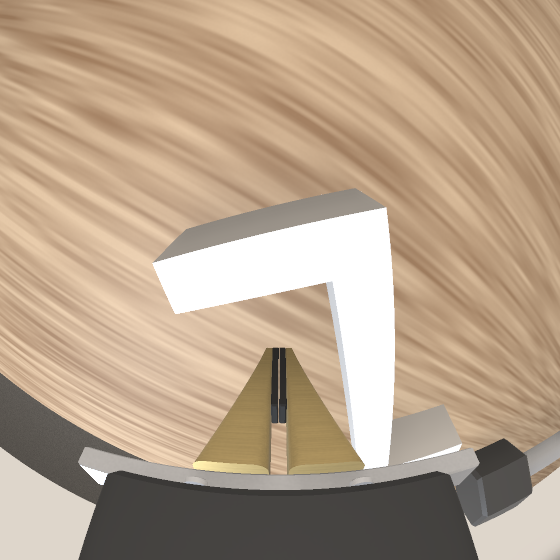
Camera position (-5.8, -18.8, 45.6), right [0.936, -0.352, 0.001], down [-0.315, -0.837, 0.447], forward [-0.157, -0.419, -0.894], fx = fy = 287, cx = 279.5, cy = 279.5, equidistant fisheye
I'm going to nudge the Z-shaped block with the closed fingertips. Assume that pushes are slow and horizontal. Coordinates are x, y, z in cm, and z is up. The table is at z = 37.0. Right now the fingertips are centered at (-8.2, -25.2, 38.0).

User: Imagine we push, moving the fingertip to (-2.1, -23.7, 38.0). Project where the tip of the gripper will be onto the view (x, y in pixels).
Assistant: (440, 264)

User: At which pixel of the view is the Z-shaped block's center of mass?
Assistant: (364, 382)

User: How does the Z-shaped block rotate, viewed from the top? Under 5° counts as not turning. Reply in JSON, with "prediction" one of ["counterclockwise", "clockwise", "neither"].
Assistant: {"prediction": "clockwise"}

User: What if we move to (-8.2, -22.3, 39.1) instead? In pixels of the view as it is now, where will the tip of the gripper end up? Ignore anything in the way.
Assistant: (241, 309)

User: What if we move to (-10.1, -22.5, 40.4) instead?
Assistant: (173, 361)
